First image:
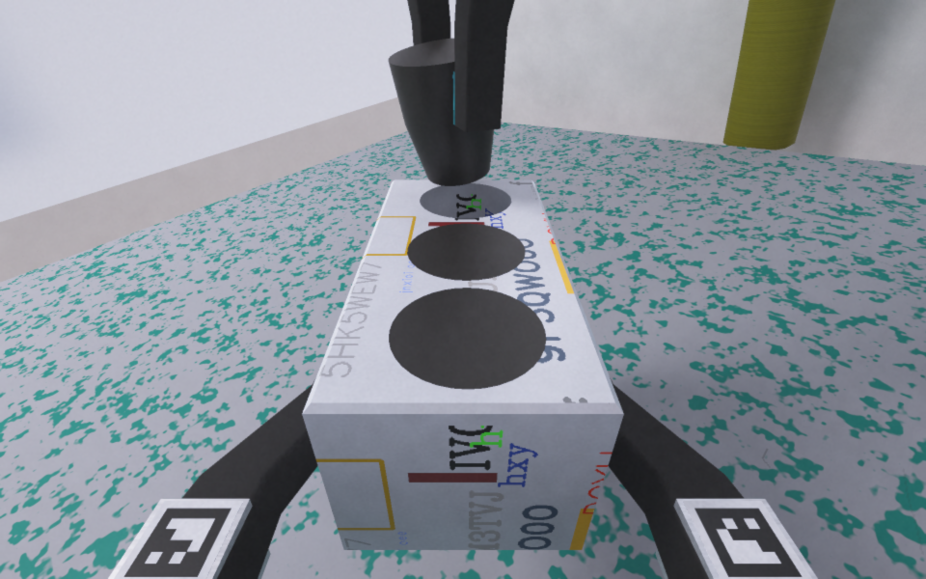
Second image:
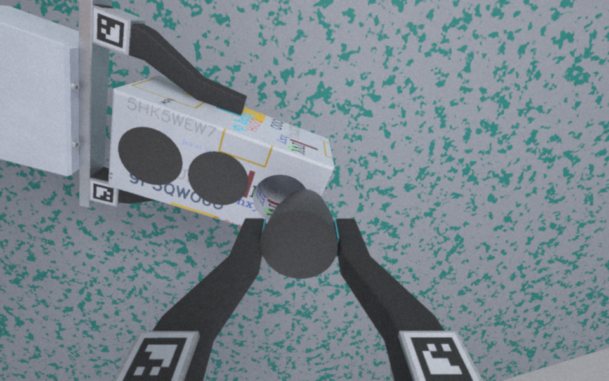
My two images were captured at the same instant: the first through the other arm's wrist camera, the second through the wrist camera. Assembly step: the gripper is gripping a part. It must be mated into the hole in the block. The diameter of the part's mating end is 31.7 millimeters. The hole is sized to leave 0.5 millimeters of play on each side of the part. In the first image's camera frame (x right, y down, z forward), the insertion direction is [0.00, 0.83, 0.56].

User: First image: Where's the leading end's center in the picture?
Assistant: (458, 170)

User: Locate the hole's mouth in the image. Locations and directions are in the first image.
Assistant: (465, 199)

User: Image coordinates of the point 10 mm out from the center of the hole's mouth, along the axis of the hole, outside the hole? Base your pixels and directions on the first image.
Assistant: (465, 171)

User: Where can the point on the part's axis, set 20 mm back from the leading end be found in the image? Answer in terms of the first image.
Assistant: (450, 117)

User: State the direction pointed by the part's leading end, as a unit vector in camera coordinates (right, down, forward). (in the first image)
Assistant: [0.13, 0.75, 0.65]

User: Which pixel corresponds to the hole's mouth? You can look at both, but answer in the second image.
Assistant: (281, 199)

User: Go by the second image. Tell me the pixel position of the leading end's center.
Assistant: (304, 208)

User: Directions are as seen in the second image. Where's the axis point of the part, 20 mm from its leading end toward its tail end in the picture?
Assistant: (302, 224)

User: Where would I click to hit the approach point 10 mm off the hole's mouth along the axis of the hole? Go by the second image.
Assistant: (279, 209)

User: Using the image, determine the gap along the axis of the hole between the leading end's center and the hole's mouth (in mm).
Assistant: 6

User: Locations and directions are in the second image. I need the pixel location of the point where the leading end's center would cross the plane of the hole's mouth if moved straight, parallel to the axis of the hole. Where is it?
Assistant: (304, 203)

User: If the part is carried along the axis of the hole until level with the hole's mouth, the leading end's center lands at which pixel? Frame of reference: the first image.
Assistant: (458, 185)

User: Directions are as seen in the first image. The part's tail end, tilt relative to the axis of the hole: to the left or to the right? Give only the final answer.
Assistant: Left

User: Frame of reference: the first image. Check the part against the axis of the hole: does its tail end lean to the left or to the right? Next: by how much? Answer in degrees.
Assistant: 8° left

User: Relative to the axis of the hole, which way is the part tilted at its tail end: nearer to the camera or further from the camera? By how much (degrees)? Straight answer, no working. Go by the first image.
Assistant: 7° nearer

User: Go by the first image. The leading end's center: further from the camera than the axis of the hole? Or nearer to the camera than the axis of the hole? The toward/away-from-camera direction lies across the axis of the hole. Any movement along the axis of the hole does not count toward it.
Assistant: Further

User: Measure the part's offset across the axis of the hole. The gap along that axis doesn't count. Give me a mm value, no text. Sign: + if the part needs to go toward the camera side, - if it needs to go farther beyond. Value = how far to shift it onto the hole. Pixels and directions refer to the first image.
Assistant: 14

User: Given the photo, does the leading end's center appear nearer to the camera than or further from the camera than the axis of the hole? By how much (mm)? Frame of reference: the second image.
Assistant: 1 mm further

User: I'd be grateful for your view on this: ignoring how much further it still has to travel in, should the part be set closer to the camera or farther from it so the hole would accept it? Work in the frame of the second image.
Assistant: closer

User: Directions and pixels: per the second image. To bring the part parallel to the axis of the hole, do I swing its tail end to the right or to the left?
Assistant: Right
